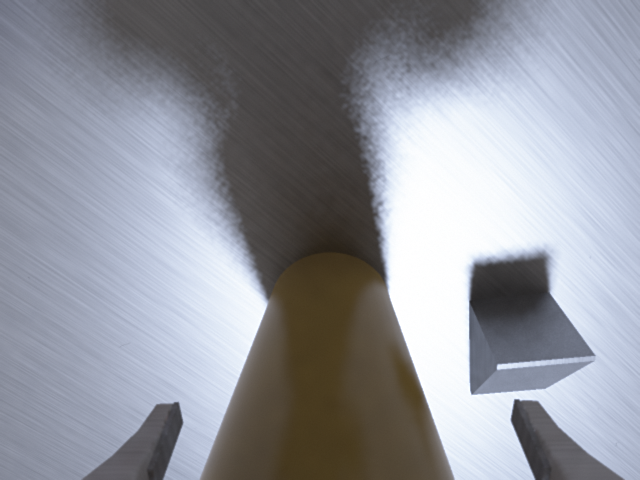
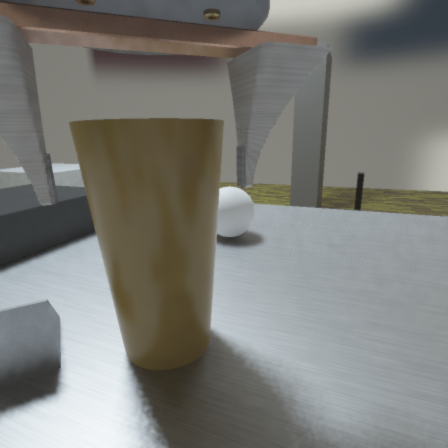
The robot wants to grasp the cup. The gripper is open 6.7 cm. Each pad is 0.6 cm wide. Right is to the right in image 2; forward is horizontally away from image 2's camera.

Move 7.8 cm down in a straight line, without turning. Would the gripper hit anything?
Yes.
